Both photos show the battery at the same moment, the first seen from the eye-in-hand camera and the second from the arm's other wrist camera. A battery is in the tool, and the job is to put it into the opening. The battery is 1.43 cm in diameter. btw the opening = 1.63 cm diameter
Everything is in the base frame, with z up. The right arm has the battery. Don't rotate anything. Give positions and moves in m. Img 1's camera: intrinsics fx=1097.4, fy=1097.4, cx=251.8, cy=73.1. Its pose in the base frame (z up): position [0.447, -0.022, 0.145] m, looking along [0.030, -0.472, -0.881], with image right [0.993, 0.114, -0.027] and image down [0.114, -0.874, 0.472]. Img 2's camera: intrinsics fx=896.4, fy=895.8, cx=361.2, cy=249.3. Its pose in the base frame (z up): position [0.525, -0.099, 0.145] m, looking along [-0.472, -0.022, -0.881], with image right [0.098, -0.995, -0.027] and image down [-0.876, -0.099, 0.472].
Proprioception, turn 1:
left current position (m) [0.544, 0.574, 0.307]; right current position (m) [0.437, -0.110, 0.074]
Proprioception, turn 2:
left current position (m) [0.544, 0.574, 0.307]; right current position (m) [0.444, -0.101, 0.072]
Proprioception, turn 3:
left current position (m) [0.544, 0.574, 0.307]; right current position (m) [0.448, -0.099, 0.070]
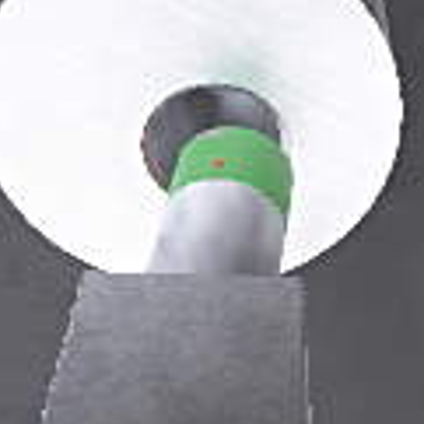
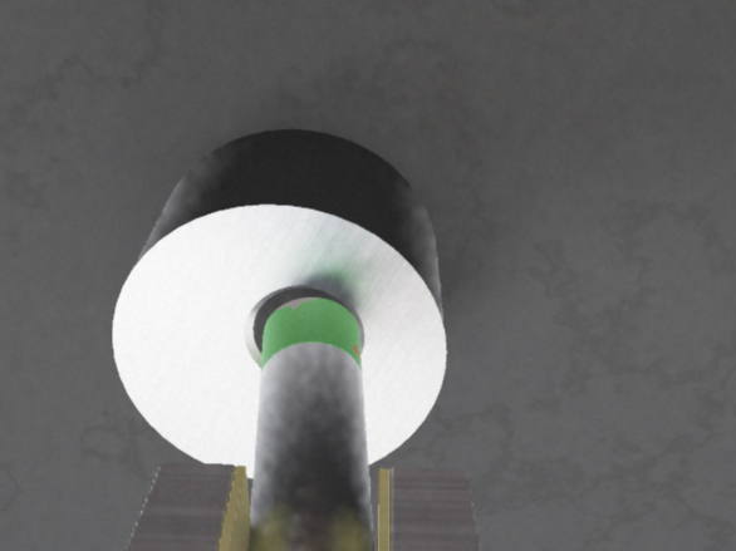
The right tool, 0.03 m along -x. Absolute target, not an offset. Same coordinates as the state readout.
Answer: [0.418, -0.099, 0.070]
